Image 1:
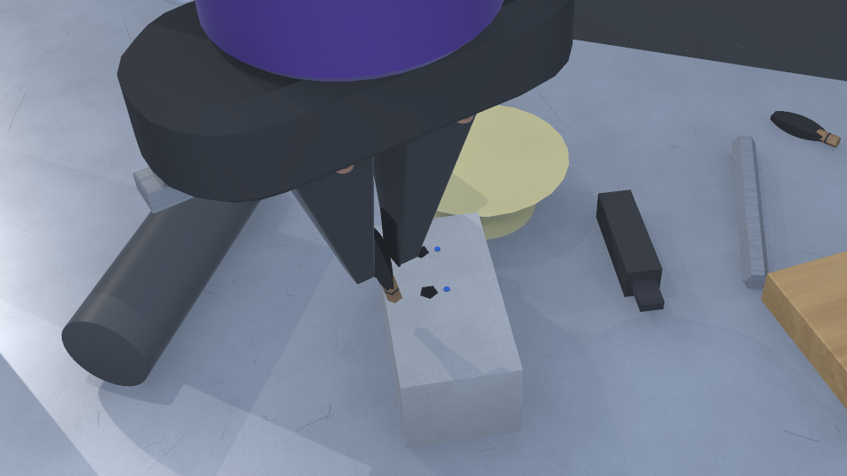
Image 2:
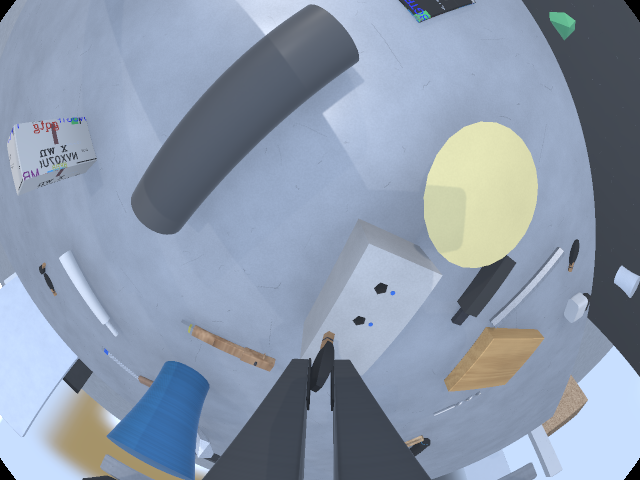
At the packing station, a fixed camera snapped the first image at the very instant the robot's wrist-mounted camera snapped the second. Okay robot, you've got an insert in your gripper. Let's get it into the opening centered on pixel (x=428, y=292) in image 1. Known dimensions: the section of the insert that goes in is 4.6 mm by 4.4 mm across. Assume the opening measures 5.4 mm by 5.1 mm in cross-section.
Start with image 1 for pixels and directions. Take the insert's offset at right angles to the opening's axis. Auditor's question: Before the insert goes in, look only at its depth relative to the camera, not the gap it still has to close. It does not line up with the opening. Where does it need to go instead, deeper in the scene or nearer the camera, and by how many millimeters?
Deeper in the scene, 8 mm
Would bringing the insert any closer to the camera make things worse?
Yes
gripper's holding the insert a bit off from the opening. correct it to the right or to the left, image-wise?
to the right
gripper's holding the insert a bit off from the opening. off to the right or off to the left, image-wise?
to the left
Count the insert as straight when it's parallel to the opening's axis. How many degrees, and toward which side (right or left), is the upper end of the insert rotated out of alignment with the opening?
11° to the left
